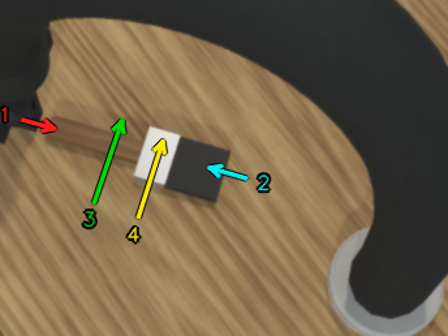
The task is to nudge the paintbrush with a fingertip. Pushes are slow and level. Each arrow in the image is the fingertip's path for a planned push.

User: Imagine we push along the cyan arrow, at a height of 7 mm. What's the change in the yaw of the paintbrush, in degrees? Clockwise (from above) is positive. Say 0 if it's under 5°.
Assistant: 0
